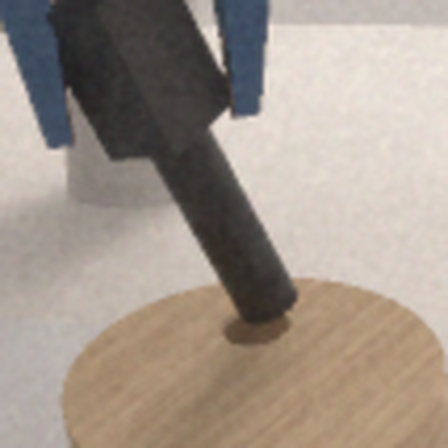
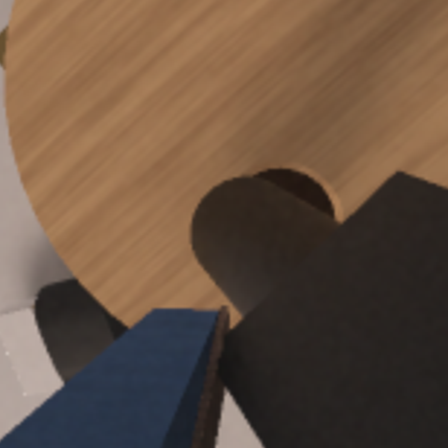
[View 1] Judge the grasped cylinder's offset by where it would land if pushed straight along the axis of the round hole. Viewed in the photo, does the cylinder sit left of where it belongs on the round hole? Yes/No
No

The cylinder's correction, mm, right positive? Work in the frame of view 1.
-4.9 mm

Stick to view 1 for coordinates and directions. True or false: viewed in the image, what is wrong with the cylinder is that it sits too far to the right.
True

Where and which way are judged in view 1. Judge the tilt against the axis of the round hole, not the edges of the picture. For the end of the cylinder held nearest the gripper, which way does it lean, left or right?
left

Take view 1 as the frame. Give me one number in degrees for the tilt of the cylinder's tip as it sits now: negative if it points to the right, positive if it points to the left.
-20°

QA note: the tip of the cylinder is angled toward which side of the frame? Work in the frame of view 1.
Right

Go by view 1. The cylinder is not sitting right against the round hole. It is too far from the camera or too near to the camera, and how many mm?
Too far from the camera, by 0.8 mm.

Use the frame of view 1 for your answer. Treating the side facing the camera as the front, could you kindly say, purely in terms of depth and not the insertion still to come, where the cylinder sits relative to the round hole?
Behind it

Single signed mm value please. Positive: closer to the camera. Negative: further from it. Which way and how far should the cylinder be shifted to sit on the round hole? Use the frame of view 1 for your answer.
0.8

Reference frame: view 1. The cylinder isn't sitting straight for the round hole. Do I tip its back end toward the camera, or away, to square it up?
Away

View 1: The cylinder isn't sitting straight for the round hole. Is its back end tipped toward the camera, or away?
Toward

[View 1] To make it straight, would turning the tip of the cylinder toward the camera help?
Yes
